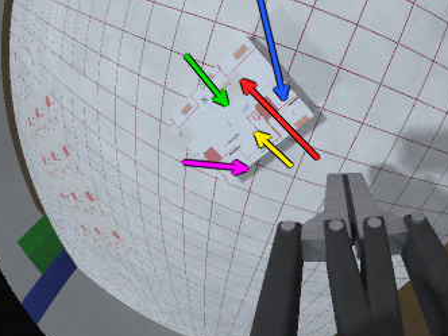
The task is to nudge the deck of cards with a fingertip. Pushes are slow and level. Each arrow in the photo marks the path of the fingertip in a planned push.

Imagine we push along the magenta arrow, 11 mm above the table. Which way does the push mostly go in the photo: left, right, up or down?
right

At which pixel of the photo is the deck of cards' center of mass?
(235, 115)

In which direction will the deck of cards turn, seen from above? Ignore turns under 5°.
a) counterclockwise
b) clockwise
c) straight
a
